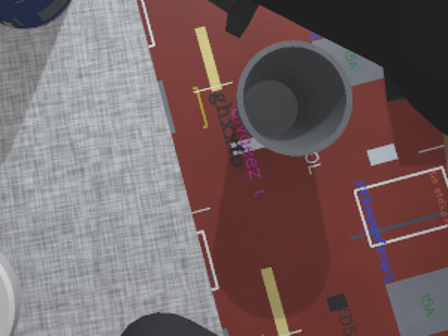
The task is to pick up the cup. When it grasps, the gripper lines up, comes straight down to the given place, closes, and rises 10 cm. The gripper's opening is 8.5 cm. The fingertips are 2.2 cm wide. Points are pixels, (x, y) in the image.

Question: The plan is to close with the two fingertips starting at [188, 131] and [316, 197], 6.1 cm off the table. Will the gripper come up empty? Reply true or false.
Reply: true
